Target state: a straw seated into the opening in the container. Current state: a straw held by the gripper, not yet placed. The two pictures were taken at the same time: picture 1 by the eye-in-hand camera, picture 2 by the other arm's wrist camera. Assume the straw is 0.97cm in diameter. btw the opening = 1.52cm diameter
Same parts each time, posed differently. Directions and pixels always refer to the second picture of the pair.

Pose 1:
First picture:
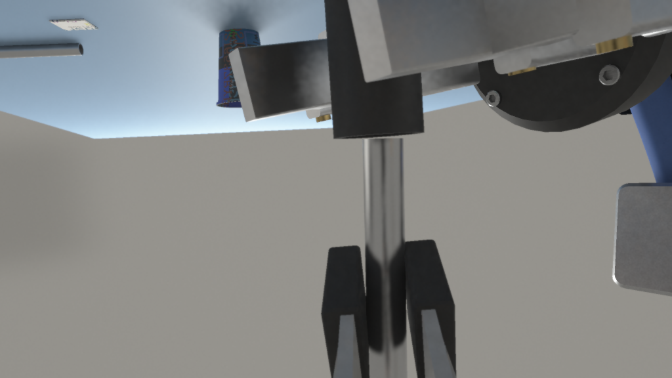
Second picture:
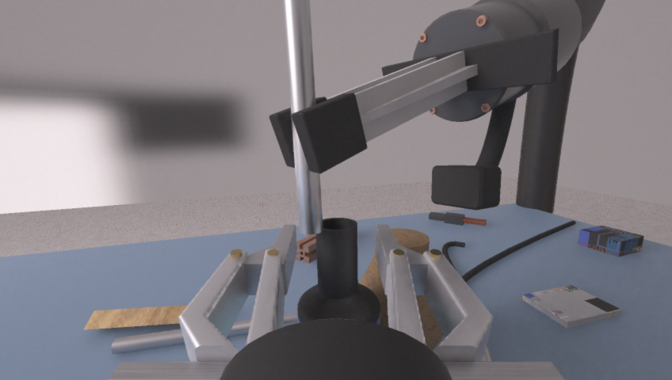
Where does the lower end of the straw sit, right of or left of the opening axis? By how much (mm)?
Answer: left, 11 mm
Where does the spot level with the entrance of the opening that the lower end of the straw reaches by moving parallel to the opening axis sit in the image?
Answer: (311, 231)

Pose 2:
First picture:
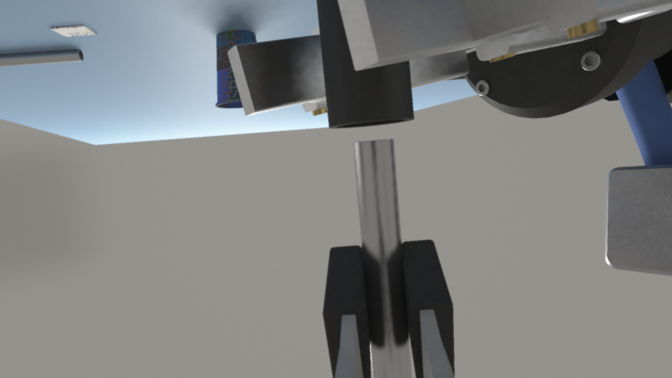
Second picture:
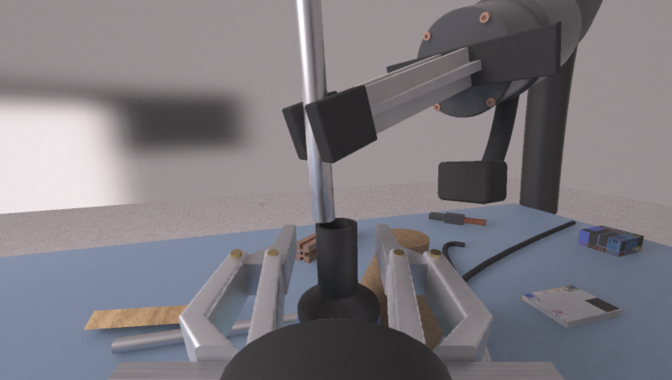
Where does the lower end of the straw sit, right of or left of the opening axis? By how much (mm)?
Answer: left, 5 mm
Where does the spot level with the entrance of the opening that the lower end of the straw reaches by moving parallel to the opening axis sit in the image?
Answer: (324, 227)

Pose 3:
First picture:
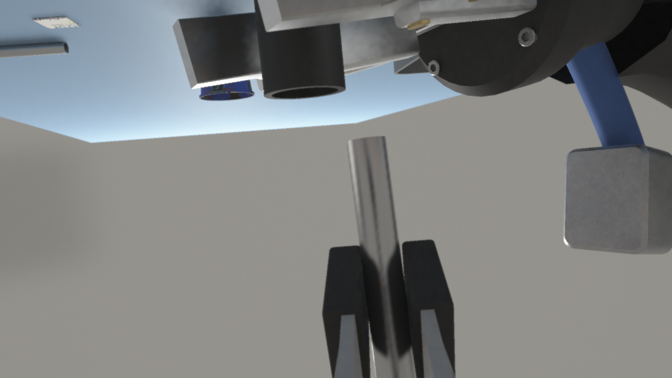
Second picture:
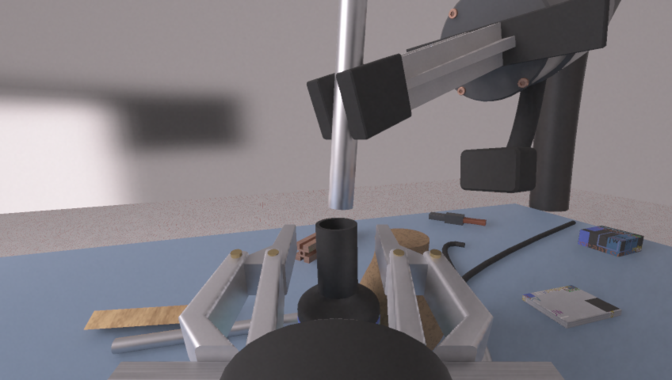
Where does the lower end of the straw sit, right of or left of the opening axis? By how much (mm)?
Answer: right, 2 mm
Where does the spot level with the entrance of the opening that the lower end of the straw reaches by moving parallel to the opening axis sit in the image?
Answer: (341, 235)
